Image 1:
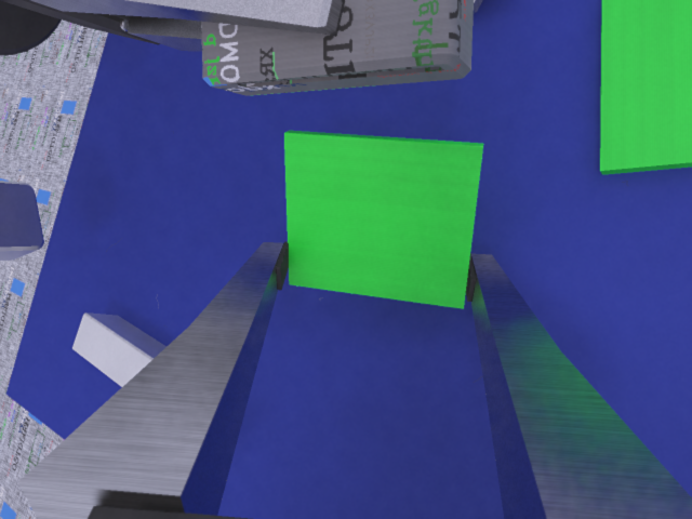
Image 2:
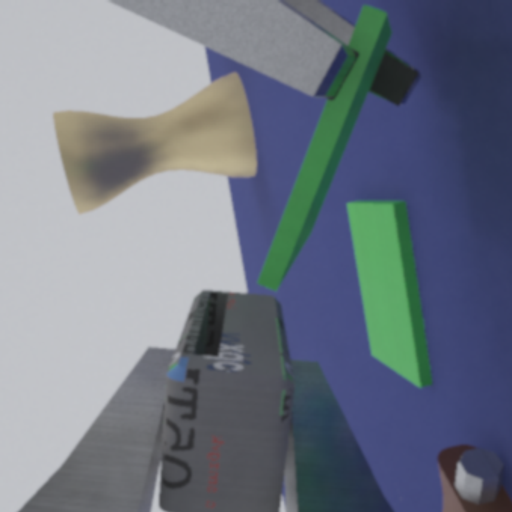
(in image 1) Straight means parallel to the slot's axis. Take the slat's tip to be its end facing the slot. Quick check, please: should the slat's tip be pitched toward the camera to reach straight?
No
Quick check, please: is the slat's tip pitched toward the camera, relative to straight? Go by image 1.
Yes
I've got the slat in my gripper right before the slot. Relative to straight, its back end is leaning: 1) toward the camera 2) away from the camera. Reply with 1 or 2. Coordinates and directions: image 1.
2
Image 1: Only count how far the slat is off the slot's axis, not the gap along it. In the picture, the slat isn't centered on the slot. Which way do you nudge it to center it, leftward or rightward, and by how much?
Leftward, 13.4 mm
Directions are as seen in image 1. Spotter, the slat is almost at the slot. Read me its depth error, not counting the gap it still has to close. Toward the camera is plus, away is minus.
-11.2 mm
